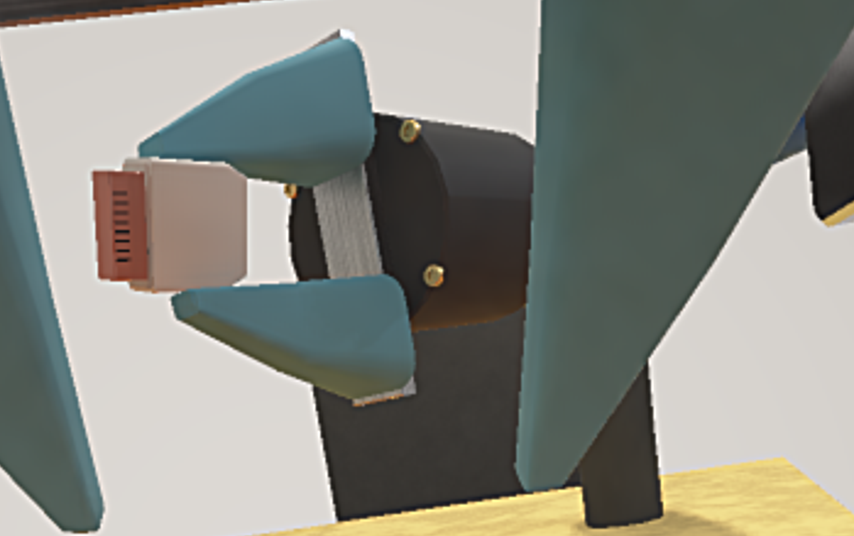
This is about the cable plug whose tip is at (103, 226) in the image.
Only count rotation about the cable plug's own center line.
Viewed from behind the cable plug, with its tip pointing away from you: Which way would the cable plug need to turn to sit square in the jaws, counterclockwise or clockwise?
clockwise

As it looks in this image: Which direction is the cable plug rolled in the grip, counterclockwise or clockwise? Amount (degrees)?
18° clockwise

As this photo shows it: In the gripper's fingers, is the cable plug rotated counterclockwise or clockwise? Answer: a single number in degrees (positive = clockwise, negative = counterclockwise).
18

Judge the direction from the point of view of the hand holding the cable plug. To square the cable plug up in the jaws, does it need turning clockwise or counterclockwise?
clockwise
